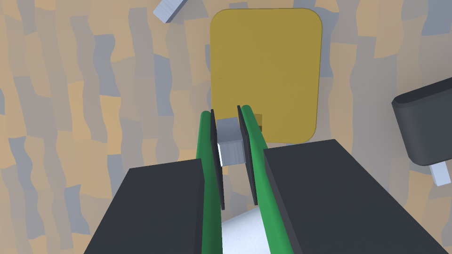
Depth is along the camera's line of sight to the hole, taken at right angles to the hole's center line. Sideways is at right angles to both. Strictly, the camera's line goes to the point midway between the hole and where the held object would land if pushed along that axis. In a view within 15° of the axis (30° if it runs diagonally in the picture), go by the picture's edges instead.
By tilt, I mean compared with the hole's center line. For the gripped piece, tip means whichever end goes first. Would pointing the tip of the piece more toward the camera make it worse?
No
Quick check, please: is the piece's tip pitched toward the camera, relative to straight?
No
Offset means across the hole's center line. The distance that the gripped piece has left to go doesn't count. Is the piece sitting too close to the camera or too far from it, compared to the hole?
Too close
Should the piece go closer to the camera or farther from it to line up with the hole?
Farther
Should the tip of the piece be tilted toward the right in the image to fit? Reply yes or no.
yes
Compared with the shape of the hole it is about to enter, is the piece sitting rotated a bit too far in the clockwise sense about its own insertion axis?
No
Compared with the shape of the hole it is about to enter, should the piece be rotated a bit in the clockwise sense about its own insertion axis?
Yes
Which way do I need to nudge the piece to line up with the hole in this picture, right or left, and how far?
Right, 9 mm
